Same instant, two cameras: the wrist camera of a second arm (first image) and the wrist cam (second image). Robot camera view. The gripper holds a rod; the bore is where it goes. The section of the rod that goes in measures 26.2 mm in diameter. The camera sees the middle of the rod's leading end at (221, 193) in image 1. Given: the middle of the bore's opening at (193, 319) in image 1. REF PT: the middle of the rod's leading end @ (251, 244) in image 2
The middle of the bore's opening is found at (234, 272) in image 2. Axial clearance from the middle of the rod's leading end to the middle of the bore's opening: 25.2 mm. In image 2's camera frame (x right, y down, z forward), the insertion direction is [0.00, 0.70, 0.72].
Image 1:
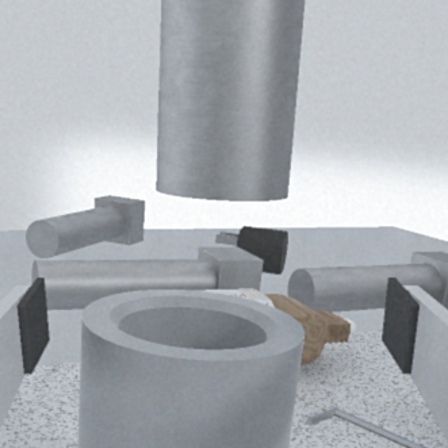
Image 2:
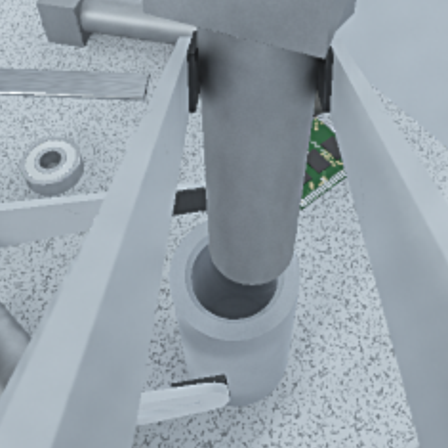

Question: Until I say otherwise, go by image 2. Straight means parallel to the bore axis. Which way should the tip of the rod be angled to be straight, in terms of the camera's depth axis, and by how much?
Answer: Away from the camera, 2°
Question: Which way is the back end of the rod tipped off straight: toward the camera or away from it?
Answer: The back end is tipped away from the camera.
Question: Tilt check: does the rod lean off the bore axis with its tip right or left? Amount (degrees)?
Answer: left, 1°
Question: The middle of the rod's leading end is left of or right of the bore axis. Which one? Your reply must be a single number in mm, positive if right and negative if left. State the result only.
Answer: 6
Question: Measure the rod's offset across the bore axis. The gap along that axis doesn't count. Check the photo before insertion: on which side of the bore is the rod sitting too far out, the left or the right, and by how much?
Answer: The right, 6 mm
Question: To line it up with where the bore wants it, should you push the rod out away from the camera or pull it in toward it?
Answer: Push out
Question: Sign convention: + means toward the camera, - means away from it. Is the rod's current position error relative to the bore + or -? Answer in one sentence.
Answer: The error is +.
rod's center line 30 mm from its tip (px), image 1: (231, 29)
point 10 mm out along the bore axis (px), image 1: (198, 271)
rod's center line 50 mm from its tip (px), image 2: (255, 139)
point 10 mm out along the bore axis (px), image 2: (234, 258)
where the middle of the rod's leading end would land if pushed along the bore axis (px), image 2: (250, 280)
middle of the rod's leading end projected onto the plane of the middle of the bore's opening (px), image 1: (210, 313)
